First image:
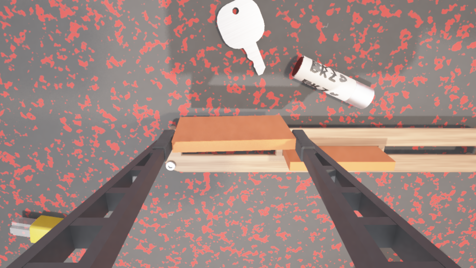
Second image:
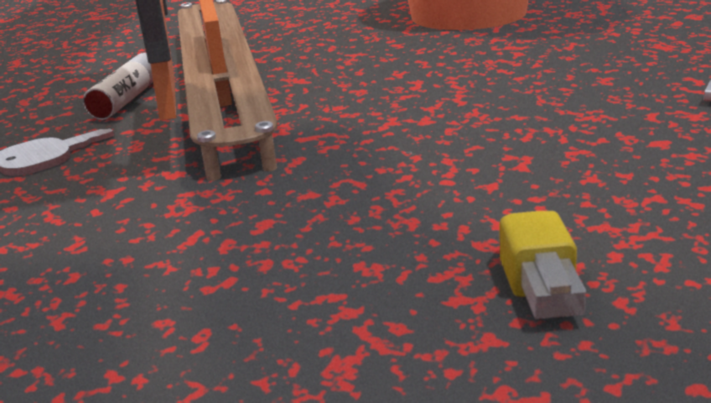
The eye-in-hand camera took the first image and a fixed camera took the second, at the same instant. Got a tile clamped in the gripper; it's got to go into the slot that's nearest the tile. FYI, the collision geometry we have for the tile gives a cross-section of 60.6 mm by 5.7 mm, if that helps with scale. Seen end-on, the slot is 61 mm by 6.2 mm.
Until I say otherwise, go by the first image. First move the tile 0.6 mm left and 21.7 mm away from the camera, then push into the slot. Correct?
Not yet. Tilt the tile's tail end 4 deg left, pivoting on its leading end. Then make that move, and guide it straight in.

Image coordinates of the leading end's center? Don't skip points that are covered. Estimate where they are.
(230, 120)

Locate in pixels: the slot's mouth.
(228, 150)

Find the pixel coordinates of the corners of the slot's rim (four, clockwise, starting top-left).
(181, 146), (276, 146), (275, 155), (181, 155)

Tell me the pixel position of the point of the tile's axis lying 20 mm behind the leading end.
(232, 132)

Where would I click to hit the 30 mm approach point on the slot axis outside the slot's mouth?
(227, 172)

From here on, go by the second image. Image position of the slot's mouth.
(226, 99)

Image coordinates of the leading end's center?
(167, 97)

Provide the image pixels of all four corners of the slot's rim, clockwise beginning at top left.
(213, 77), (228, 75), (241, 125), (224, 127)

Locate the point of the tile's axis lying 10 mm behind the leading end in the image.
(163, 71)

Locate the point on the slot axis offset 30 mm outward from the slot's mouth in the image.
(213, 22)

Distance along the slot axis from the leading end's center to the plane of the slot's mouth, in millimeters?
3.8 mm

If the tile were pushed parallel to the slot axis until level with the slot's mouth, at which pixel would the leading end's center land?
(169, 106)

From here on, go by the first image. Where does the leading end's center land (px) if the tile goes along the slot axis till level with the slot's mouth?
(230, 118)
